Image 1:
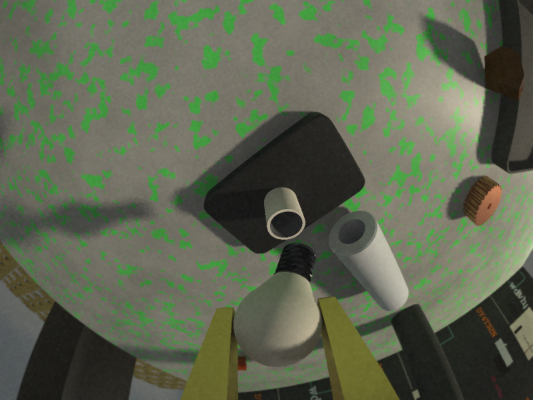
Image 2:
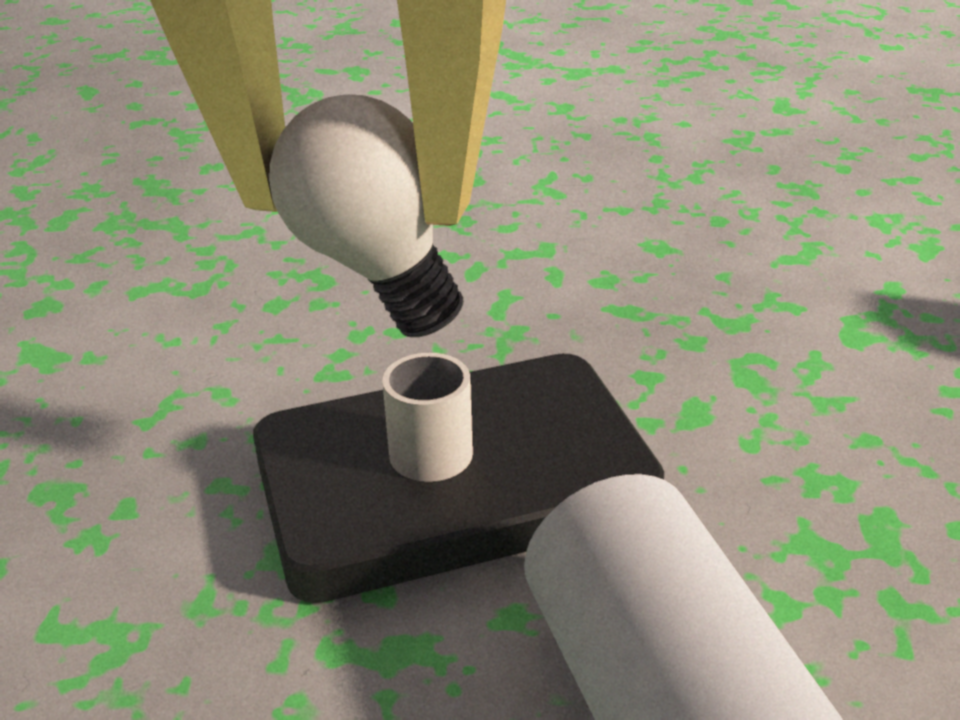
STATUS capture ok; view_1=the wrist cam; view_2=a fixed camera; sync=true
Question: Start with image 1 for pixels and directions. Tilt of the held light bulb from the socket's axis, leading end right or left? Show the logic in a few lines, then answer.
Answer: Leading end at (299, 253)
30 mm back along its center line: (278, 322)
If it were straight, that would be at (316, 319)
The difference has a component of 38.3 px left
At about 3.17 px/mm, that's 38.3 / 3.17 = 12.1 mm
Its rear end leans asin(12.1 / 30) = 24° that way, so its leading end points right
Final answer: right

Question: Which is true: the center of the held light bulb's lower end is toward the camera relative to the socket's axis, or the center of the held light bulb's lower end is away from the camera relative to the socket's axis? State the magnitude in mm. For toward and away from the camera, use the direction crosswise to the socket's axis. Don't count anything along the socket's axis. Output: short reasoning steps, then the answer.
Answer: Image 1: leading end at (299, 253), socket at (286, 225)
Image 2: leading end at (432, 315), socket at (426, 377)
Let g be the gap along the axis, d the offset away from image 1's camera, and s the offset to the right in image 1
s ≈ 2.3 mm
In image 1 it looks 12.4 mm out along the axis: 0.63 g + 0.78 d - 0.01 s = 12.4
In image 2 it looks 11.6 mm out along the axis: 0.81 g - 0.58 d - 0.1 s = 11.6
Solving: g = 16.5 mm, d = 2.6 mm
Final answer: 2.6 mm away

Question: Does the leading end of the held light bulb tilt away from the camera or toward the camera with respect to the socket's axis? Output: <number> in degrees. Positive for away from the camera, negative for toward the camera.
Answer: -2
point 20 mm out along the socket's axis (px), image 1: (294, 257)
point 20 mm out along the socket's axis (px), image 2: (421, 291)
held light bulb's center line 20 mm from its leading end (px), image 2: (382, 229)
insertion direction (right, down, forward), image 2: [0.02, 0.82, 0.58]
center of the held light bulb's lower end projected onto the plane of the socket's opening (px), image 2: (436, 386)
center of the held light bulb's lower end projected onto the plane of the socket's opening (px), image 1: (292, 228)
